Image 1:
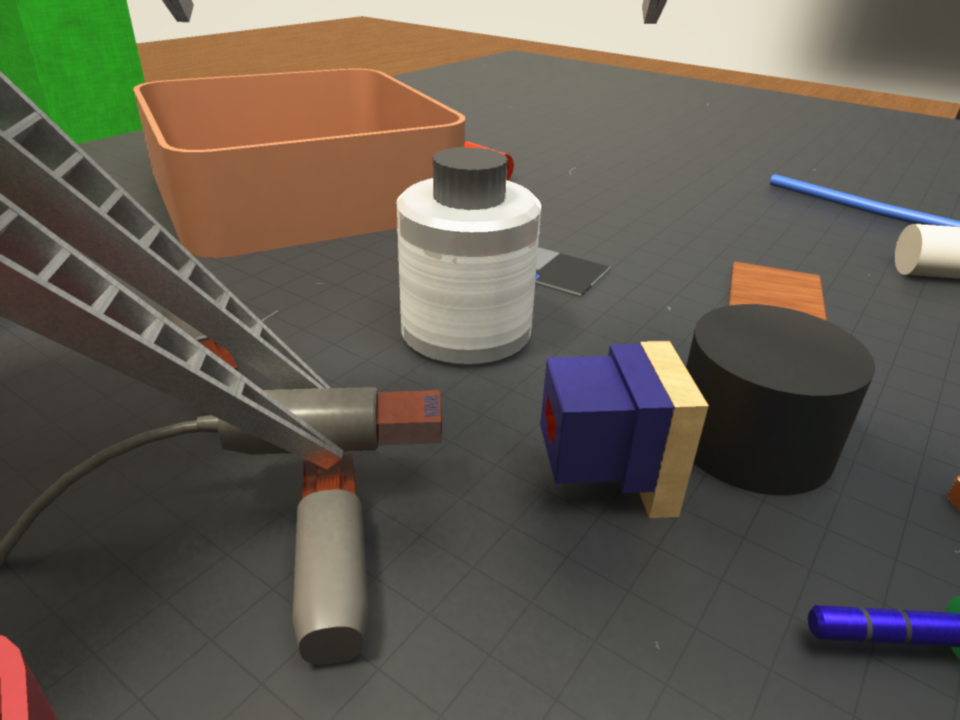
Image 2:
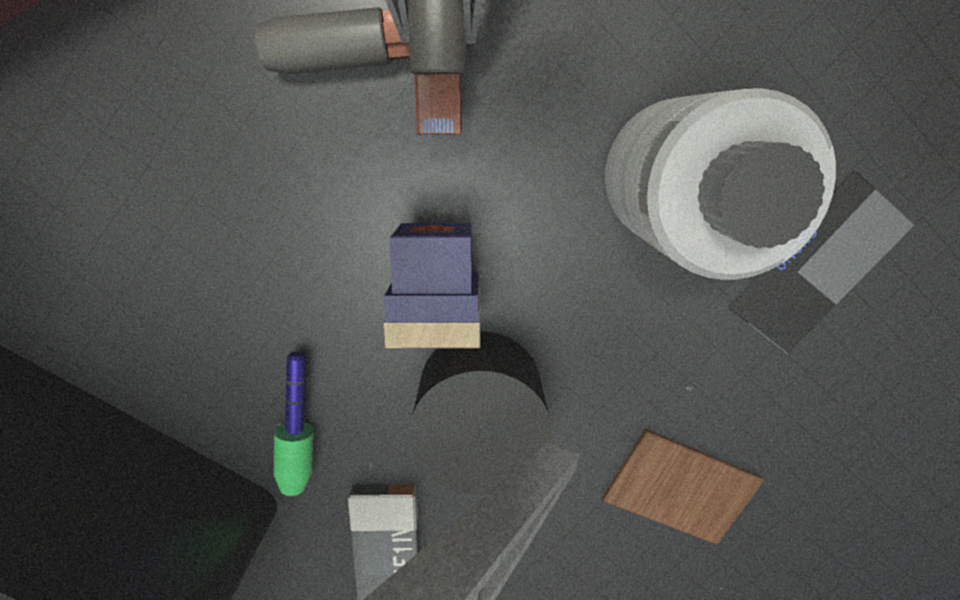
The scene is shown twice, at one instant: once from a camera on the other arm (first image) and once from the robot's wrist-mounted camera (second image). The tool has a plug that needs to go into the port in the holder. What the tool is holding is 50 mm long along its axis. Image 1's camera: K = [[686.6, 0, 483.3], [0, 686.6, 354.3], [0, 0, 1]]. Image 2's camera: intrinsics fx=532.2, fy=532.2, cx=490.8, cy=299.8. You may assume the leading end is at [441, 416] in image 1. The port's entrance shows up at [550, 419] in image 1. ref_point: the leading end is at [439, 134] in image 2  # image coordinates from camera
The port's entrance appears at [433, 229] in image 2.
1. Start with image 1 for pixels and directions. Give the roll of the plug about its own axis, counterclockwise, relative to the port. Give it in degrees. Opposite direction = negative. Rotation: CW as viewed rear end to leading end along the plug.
-2
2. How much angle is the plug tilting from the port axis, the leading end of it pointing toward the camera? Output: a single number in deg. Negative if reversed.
0
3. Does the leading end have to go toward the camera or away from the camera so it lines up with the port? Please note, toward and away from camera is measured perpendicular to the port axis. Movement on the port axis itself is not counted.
Toward
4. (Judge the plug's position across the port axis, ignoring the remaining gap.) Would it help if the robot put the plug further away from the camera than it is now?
No
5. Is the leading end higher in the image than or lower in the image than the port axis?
Higher
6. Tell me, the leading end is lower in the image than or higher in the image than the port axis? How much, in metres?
0.0016 m higher
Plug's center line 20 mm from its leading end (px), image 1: [356, 419]
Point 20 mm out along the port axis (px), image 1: [466, 422]
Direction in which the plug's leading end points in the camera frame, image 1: [1.00, -0.02, 0.10]
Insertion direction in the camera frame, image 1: [1.00, -0.02, 0.10]
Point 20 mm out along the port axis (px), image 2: [430, 156]
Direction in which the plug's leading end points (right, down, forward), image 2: [0.00, 0.95, 0.32]
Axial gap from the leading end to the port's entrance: 0.0259 m
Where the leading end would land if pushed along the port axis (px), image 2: [442, 229]
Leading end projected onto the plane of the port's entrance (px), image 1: [548, 412]
